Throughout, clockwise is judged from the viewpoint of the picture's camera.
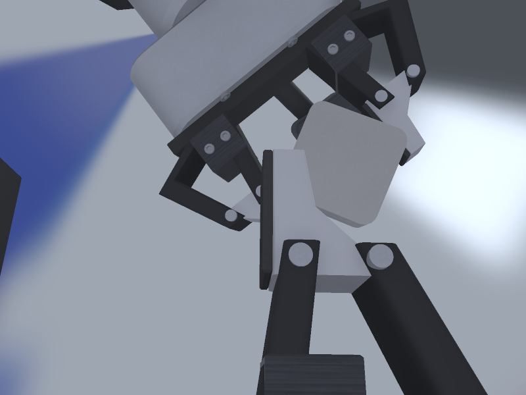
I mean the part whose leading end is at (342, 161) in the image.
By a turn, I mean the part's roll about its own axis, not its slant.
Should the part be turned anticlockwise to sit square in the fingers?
no
